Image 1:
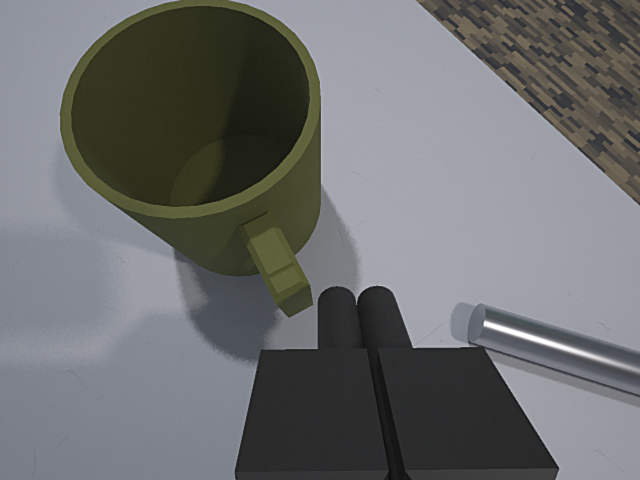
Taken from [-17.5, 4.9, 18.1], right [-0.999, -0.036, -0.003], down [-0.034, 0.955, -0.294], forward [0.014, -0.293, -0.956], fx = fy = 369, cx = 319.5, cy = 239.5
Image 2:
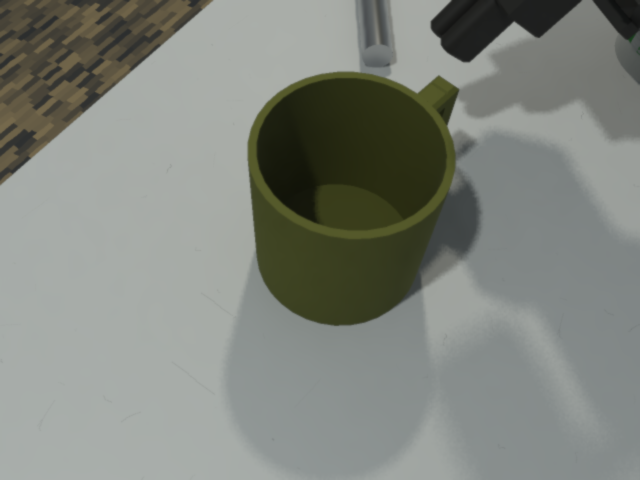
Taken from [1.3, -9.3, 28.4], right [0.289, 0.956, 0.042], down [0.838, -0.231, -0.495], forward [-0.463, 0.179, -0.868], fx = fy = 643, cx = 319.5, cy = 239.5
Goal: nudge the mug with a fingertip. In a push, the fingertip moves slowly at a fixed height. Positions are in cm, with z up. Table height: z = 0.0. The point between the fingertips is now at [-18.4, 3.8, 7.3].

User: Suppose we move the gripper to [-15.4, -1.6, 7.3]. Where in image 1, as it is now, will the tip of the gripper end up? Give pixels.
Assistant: [268, 145]

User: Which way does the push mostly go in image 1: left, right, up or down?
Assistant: up

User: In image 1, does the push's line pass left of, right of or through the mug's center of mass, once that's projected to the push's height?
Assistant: Right of it

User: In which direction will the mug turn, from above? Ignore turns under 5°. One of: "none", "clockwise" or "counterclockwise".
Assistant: counterclockwise

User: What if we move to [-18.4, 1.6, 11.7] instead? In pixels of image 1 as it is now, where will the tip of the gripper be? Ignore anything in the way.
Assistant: [376, 174]

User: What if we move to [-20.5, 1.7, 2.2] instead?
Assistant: [392, 279]

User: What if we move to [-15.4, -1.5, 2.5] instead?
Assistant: [280, 205]

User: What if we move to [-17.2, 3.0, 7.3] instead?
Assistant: [316, 284]

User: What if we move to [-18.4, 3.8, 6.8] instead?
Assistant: [353, 317]

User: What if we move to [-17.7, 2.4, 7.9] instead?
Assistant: [331, 259]

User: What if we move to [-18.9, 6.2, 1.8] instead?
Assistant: [354, 388]

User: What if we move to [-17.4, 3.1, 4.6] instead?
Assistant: [322, 302]
